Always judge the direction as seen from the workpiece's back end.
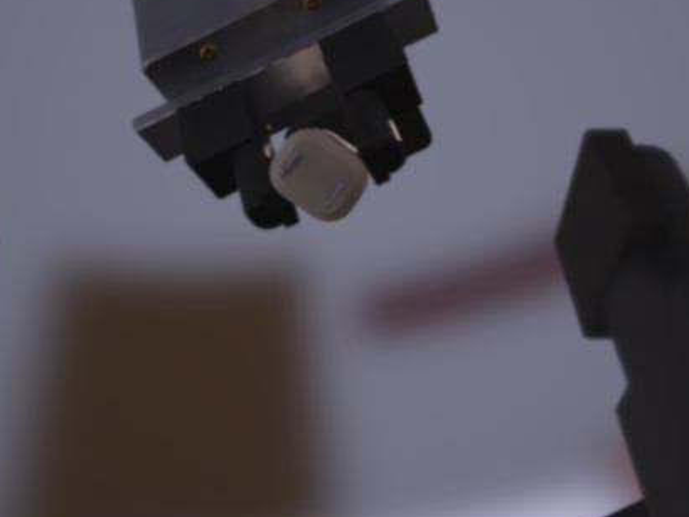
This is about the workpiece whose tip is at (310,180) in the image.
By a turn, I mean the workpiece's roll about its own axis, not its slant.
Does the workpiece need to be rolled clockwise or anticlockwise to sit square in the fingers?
Anticlockwise
